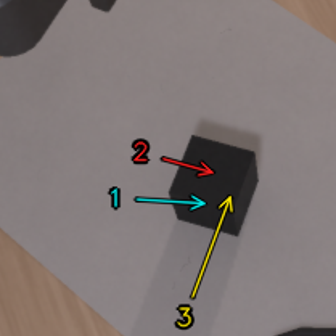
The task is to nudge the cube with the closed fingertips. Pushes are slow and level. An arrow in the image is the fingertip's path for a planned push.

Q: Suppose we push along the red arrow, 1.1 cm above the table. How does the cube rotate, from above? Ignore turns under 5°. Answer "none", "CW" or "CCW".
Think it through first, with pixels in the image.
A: The push goes from (162, 158) to (212, 172).
In the image, it goes mostly right.
The center of mass is at (215, 186). Projected to the push's height, it's at (216, 191).
The push's line passes above the center of mass.
Pushing right, above the center of mass, turns it clockwise.
Answer: CW
